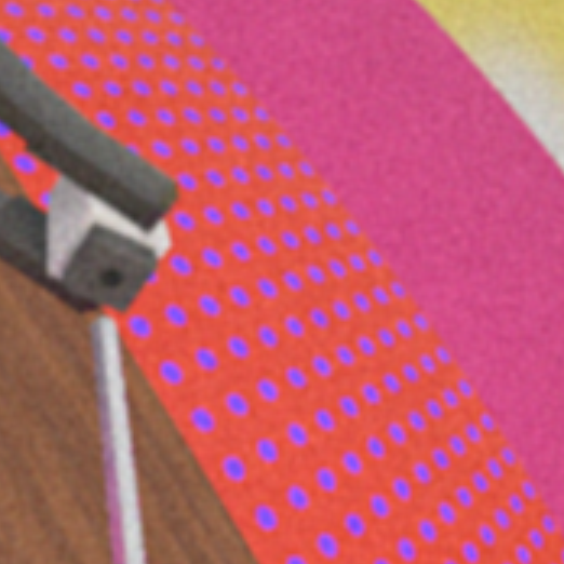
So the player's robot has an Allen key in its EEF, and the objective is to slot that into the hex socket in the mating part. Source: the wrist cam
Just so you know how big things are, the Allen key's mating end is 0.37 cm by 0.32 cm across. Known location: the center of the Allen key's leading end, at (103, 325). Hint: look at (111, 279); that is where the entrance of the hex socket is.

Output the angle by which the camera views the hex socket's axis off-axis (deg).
34 degrees
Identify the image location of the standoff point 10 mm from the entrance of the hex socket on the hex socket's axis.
(115, 319)
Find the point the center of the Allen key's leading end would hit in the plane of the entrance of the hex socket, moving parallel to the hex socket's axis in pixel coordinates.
(100, 293)
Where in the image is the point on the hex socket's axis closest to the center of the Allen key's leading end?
(114, 310)
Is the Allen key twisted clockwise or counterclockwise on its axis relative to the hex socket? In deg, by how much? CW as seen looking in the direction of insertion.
Can't tell exactly from this view: probably between 1 degree counterclockwise and 38 degrees counterclockwise. A closer look or another angle would help.
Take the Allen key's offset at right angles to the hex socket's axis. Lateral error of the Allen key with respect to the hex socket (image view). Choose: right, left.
Left
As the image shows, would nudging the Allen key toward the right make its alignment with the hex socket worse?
No
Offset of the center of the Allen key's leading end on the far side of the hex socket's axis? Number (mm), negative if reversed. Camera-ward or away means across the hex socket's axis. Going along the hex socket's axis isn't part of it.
2.5
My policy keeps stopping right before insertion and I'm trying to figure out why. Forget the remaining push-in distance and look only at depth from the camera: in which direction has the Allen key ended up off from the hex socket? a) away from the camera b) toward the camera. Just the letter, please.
a
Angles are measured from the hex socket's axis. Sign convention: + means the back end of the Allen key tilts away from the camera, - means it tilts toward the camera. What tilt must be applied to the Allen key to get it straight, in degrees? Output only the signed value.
-4
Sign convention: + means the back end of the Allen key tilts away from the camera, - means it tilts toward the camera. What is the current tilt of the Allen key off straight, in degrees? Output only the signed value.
+4
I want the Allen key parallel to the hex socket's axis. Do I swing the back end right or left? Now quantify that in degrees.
left, 1 degree
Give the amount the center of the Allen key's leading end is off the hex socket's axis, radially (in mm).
3.0 mm
